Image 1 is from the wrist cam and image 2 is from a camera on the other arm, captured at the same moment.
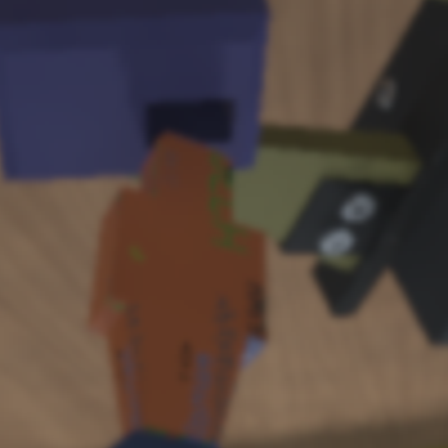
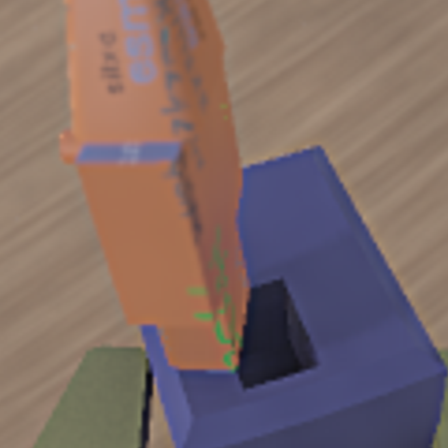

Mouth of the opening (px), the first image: [190, 122]
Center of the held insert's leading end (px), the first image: [187, 154]
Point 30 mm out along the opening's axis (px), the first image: [223, 325]
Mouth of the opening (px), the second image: [263, 331]
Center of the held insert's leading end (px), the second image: [214, 339]
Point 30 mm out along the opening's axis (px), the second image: [225, 86]
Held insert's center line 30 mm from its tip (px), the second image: [147, 57]
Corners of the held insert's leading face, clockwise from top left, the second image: [194, 309], [244, 309], [234, 371], [181, 369]
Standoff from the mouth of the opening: 0.8 mm
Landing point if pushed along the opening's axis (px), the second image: [215, 343]
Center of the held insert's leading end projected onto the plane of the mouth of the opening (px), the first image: [186, 150]

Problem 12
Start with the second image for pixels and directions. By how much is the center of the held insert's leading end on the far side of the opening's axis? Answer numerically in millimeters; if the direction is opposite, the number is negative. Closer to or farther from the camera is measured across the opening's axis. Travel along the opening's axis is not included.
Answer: -0.3

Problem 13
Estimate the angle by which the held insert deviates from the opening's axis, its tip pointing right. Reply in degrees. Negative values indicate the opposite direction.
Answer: 0.8

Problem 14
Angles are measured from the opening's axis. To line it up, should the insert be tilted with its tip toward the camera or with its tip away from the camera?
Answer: Tilt it 8.3° with its tip away from the camera.

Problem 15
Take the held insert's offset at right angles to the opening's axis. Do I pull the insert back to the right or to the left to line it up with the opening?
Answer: right

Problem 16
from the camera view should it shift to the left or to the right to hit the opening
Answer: to the right

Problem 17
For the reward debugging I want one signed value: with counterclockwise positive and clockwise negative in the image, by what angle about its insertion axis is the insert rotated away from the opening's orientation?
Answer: -22.7°

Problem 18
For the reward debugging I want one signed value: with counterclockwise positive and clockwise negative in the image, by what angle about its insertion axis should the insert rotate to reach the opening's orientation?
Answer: 22.7°

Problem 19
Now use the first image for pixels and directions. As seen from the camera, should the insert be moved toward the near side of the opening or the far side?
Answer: near

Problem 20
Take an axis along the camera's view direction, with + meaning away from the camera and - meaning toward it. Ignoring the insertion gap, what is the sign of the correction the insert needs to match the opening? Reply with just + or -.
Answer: -
